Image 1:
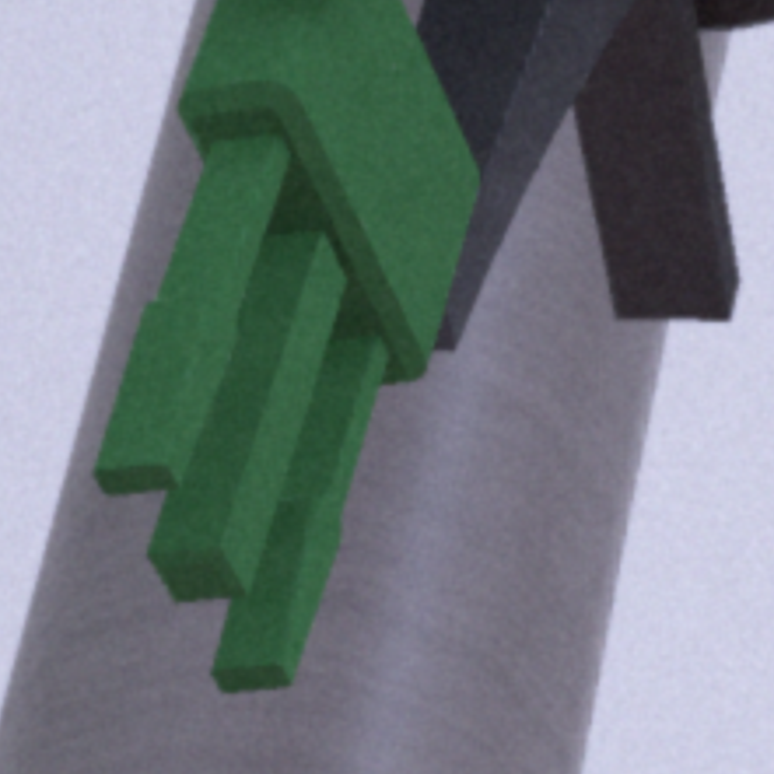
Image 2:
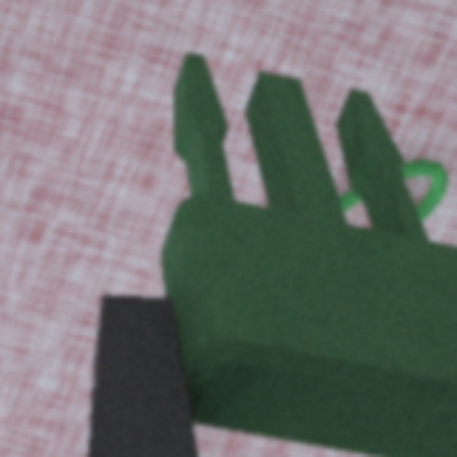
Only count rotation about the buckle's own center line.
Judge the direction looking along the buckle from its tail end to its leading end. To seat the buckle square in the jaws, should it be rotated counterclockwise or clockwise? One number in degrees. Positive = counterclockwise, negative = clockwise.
9.4
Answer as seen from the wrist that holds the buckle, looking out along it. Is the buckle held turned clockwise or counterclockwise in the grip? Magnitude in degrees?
clockwise, 9.4°
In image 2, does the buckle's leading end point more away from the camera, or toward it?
away
